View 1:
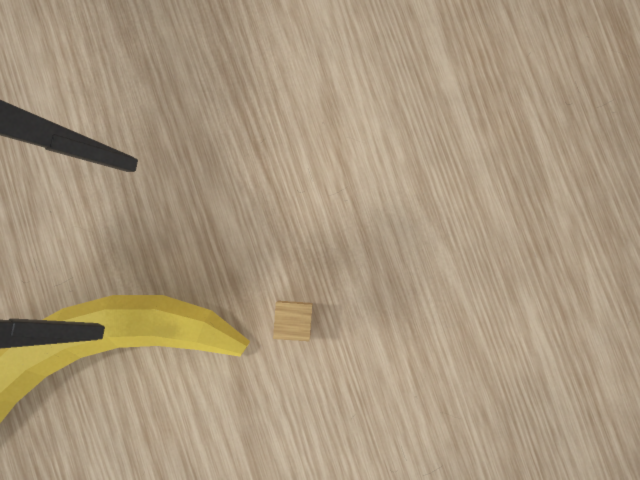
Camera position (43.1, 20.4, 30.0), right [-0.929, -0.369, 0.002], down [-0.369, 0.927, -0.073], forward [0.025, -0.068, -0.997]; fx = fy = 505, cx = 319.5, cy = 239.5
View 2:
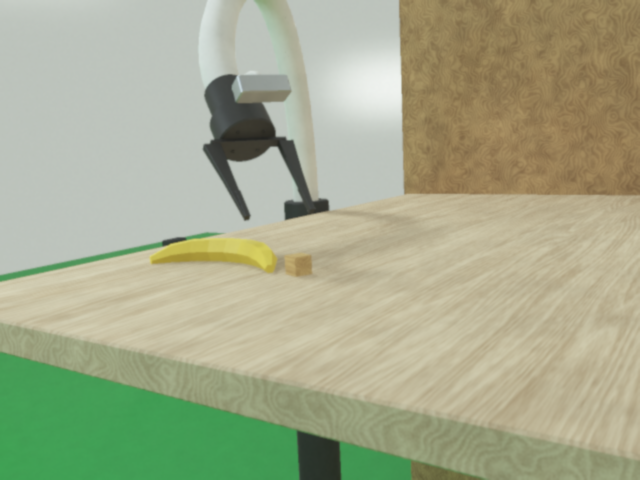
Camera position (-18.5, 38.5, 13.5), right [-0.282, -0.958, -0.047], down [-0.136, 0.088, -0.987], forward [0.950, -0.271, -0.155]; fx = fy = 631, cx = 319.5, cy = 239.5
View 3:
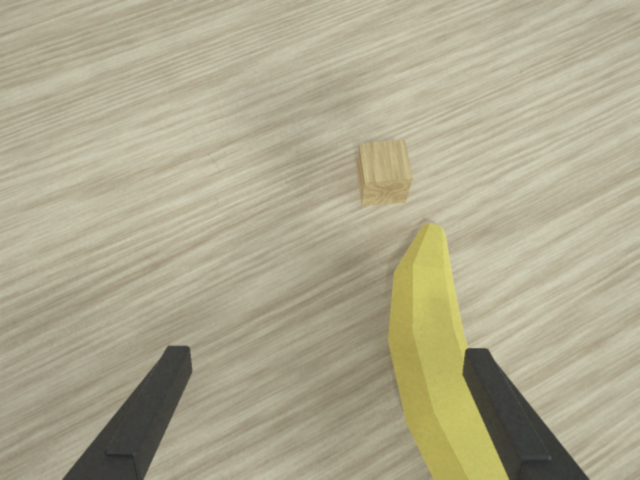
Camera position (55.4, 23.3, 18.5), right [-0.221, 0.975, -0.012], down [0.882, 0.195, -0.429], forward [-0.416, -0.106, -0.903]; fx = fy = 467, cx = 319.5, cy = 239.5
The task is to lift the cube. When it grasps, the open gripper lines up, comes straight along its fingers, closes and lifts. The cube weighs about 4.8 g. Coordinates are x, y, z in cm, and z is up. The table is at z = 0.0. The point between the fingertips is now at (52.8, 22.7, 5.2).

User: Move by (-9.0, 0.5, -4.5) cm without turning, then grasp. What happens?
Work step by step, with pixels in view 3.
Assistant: Open fingertips: (296, 183) and (467, 183)
Their height above the table: 0.8 cm
Way in: clear.
The fingers overlap it by 1.4 cm from their tips.
Width at the pads: 2.0 cm
Once gripped, the pads press on it head-on.
Weight: about 4.8 g
Center of mass: (382, 173)
The pads can hold that.
Answer: It's held firmly, and lifts cleanly.
